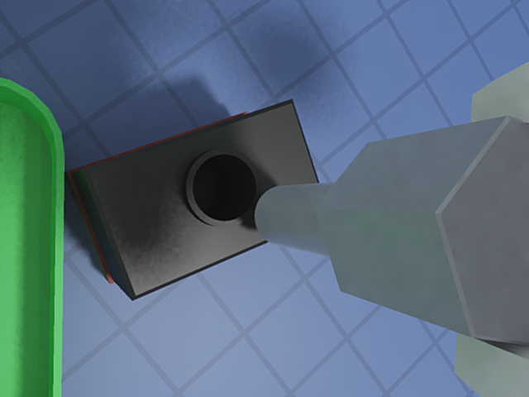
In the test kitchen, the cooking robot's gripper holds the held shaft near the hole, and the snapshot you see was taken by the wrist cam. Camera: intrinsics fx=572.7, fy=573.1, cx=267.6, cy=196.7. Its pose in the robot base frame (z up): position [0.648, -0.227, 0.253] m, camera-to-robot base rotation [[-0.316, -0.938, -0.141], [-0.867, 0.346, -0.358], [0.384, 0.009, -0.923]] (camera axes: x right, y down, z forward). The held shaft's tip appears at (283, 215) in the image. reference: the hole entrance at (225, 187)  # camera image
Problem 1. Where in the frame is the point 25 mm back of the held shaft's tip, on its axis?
(313, 218)
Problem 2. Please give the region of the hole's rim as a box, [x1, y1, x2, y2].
[192, 154, 256, 221]
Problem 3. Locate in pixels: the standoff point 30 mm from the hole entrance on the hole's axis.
(259, 187)
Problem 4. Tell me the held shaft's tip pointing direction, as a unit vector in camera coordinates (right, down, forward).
[-0.31, 0.00, 0.95]
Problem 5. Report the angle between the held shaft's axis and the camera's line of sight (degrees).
20
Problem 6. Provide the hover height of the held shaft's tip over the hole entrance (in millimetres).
9.2
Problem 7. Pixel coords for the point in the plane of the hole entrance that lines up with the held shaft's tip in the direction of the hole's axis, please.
(272, 214)
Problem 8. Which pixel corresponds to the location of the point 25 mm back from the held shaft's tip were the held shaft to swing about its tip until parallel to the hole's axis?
(319, 219)
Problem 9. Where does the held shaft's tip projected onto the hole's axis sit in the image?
(234, 187)
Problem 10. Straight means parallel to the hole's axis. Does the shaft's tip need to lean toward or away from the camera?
It needs to lean toward the camera.
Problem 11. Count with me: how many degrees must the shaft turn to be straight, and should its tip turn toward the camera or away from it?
4 degrees, toward the camera.
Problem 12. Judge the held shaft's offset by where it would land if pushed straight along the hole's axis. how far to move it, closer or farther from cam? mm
closer, 17.2 mm
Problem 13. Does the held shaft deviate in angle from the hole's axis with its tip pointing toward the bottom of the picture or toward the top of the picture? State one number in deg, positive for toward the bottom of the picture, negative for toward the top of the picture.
+1
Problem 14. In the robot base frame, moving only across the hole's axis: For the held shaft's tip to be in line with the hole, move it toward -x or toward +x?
+x
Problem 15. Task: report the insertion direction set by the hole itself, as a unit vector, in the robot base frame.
[0.00, 0.00, -1.00]
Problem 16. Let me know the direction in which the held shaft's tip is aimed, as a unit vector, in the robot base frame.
[-0.04, -0.07, -1.00]
